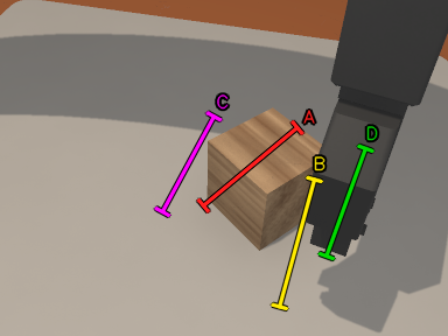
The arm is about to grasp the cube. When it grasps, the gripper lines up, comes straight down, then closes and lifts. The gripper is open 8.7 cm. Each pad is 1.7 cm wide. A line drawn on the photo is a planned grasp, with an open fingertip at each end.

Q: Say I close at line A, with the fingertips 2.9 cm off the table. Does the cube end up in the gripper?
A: Yes.
